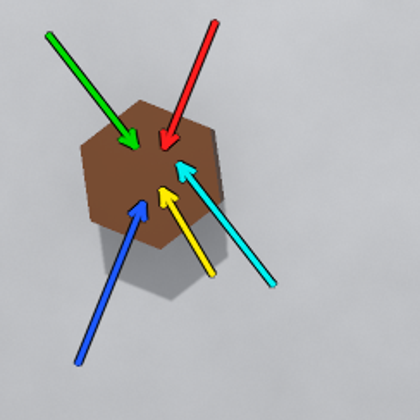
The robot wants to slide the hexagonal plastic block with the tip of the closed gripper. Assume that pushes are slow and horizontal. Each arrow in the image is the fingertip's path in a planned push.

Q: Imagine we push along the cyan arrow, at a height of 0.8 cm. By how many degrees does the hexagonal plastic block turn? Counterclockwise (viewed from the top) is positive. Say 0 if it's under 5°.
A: 36
